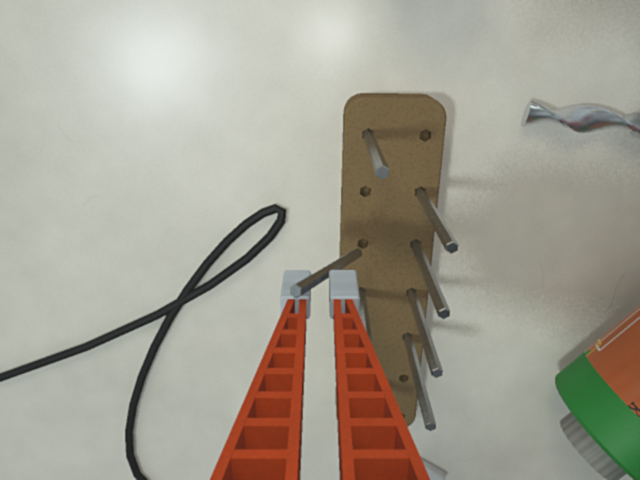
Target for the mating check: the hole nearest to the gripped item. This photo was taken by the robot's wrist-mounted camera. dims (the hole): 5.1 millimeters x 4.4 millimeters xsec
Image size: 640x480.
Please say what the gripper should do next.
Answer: Tilt the gripped item's rear end 18° right and 16° to the far side, pivoting on its leading end. Move the gripped item 3 mm right and 2 mm to the far side. Then guide it straight in.

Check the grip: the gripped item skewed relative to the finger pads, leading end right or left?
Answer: Right
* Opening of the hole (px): (362, 243)
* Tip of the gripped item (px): (357, 252)
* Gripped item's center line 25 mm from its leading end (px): (337, 265)
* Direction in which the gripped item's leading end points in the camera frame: [0.35, -0.15, 0.92]
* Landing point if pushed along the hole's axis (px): (356, 240)
